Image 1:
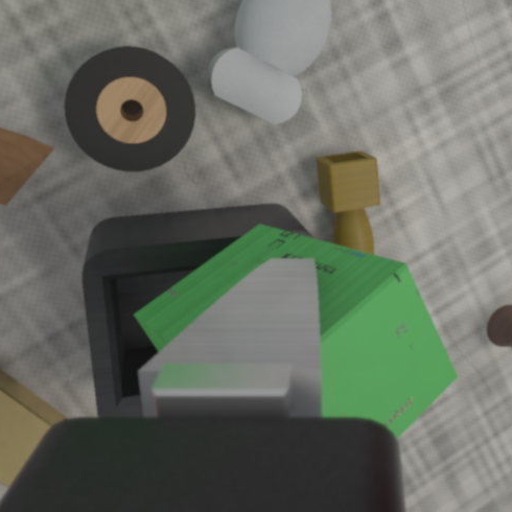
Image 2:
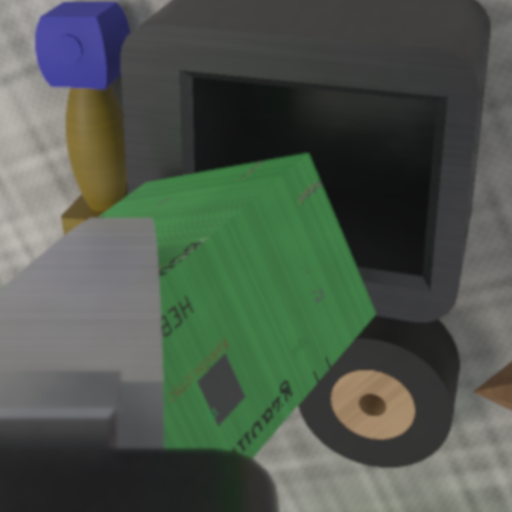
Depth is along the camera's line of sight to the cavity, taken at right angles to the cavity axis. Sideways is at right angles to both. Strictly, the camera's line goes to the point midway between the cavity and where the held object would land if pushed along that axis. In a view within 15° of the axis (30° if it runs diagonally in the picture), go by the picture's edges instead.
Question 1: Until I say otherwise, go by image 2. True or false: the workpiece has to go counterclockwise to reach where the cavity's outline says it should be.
False.
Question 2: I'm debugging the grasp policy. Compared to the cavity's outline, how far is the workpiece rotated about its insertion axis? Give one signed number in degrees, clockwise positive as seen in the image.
-25°
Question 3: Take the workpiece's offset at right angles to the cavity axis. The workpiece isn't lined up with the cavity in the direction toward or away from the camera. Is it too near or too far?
Too far
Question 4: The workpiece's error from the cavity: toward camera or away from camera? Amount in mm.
Away from camera, 11.6 mm.
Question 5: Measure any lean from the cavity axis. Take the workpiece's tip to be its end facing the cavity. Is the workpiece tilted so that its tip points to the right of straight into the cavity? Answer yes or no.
yes
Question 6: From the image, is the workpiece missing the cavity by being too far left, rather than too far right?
Yes
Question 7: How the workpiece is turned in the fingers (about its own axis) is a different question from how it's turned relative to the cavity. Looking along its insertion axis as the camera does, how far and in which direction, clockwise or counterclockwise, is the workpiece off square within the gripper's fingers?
It's 22° counterclockwise off square in the fingers.
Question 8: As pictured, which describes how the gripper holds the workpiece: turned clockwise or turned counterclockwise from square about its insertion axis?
It's held turned counterclockwise from square.
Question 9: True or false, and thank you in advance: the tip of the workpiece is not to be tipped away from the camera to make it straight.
False
